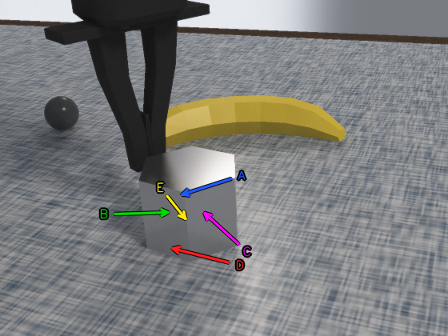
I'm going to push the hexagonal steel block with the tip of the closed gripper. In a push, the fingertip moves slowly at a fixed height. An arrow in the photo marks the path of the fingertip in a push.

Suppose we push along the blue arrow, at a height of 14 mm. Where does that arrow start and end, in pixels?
From [231, 178] to [182, 194]

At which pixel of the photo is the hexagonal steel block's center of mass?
[191, 201]

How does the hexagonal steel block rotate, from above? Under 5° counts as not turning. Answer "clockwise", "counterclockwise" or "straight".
counterclockwise
